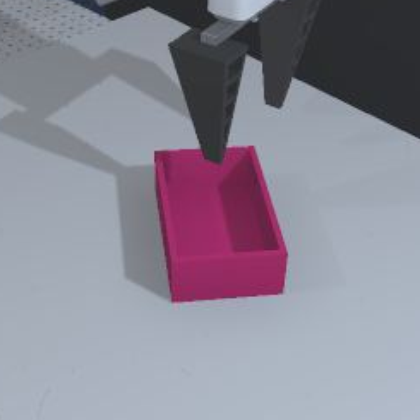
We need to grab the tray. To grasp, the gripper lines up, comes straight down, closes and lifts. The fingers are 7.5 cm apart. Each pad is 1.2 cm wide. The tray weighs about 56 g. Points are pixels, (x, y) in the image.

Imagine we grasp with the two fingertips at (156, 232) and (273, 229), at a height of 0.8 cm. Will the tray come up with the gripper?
Yes.
